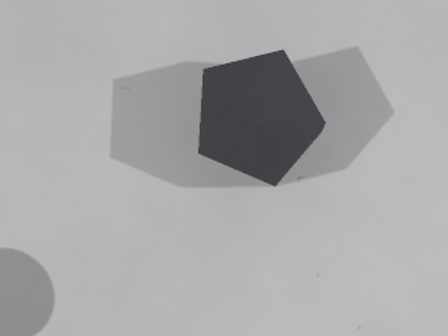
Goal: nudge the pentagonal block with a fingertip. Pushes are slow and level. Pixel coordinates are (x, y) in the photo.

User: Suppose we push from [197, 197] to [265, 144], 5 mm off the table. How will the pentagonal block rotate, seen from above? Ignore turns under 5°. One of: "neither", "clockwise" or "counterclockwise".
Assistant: counterclockwise
